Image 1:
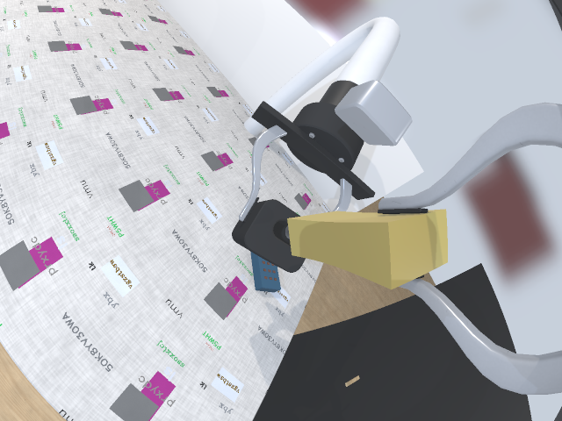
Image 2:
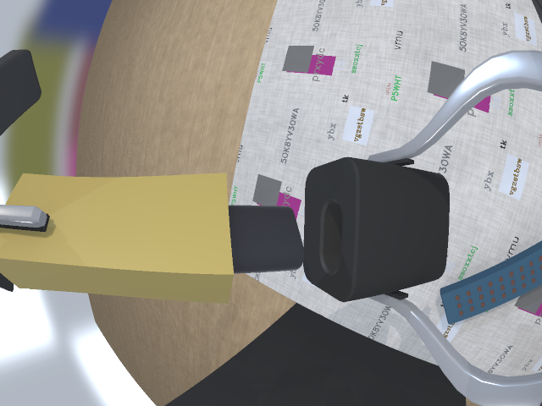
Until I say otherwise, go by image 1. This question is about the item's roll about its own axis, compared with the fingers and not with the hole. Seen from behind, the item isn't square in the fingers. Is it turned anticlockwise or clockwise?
anticlockwise
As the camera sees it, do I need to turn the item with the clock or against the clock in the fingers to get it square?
with
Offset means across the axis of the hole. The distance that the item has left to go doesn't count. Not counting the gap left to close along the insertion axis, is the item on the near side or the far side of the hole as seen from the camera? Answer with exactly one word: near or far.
far
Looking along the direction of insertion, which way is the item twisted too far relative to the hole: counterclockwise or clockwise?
counterclockwise
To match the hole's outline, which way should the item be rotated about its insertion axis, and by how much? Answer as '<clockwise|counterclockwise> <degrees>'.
clockwise 40
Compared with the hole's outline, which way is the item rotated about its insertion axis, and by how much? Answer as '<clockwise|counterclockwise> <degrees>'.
counterclockwise 40
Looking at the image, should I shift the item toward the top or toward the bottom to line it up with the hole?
Shift it toward the bottom of the image.
